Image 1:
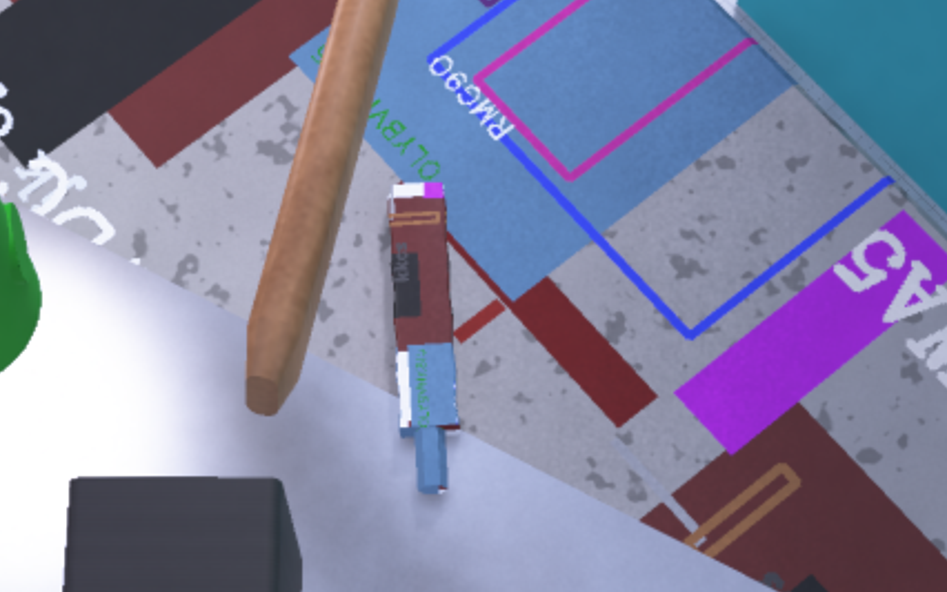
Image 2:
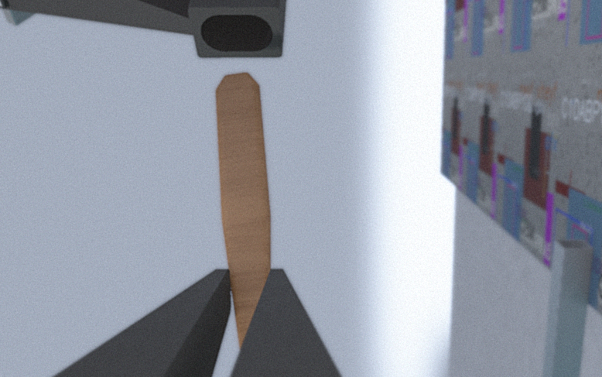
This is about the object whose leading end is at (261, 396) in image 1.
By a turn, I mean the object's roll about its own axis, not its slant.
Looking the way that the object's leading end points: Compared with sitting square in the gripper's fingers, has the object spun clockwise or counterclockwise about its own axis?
counterclockwise
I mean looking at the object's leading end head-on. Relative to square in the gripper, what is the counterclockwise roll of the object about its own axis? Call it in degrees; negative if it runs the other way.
-4
